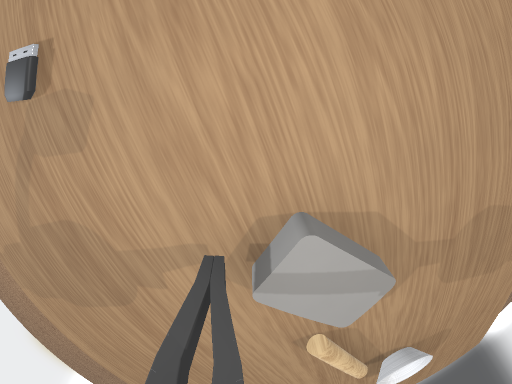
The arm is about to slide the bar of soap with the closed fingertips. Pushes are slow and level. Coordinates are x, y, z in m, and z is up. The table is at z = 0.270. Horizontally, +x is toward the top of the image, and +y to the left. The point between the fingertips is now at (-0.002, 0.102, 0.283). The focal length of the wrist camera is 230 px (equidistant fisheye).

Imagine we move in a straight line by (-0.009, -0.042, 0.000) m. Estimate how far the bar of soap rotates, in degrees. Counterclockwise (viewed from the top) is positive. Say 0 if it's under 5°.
0
